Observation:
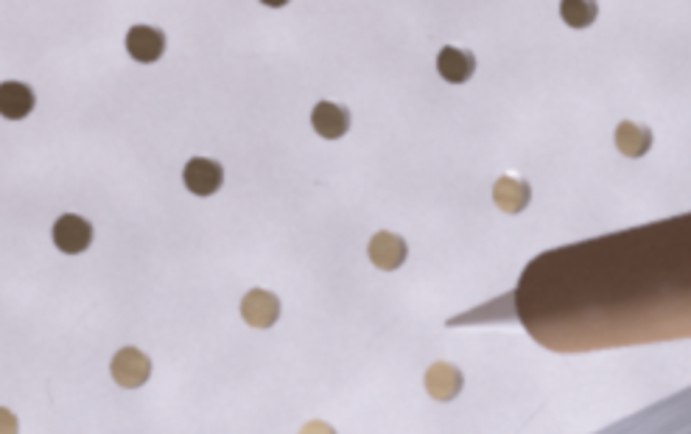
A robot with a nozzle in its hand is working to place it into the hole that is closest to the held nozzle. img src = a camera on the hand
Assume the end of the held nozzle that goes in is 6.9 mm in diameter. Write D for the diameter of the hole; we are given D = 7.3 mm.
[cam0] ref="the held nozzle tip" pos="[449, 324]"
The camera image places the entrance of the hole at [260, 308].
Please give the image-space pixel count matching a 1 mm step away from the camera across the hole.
5.7
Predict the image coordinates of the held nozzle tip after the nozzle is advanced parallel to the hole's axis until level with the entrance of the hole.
[268, 310]
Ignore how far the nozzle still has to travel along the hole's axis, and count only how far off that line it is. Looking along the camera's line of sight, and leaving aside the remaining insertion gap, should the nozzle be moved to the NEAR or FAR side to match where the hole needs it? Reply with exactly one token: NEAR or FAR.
NEAR
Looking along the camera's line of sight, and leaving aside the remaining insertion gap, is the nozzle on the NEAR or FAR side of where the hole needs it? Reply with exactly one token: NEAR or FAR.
FAR
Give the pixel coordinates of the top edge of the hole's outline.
[262, 286]
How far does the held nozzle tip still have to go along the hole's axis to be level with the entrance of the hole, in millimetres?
82.9 mm
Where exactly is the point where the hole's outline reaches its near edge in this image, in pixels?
[239, 306]
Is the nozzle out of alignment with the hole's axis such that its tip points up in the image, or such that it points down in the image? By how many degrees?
down, 6 degrees
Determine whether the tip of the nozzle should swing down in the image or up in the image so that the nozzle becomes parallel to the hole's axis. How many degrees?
up, 6 degrees
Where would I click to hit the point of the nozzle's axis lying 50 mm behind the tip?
[646, 284]
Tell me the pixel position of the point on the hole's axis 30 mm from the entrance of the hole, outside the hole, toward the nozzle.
[313, 311]
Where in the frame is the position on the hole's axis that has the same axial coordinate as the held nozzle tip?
[439, 320]
